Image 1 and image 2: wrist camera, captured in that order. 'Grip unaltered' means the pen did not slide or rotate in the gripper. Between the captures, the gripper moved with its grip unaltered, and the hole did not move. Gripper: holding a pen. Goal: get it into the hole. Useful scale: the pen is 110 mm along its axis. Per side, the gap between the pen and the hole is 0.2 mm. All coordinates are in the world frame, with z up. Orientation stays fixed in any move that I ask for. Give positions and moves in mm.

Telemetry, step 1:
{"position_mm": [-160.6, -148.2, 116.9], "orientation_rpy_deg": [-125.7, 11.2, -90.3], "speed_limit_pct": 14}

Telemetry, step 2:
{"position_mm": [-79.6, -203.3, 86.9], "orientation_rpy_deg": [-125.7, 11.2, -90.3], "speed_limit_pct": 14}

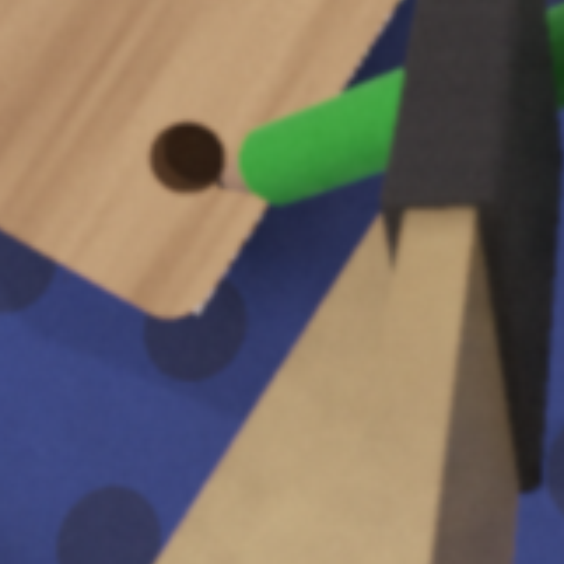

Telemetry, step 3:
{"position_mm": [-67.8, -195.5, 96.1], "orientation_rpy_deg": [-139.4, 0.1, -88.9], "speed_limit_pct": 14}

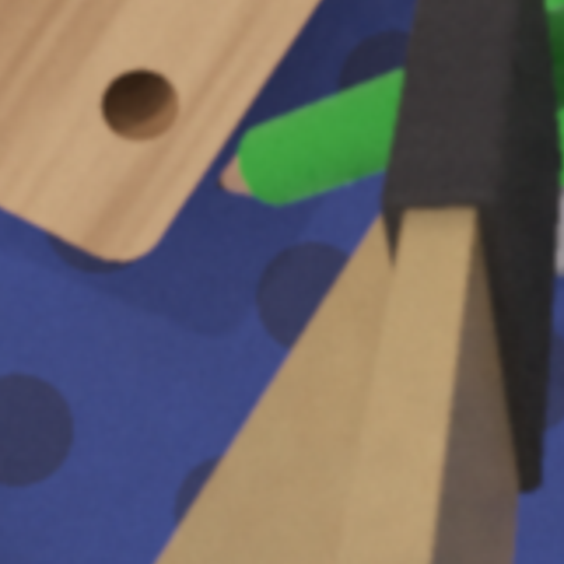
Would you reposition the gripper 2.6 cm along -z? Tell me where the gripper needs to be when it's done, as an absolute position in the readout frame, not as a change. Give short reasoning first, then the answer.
Now at [-67.8, -195.5, 96.1]
Move by [0.0, 0.0, -26.0]
x: -67.8 + 0.0 = -67.8
y: -195.5 + 0.0 = -195.5
z: 96.1 - 26.0 = 70.1
Final answer: [-67.8, -195.5, 70.1]
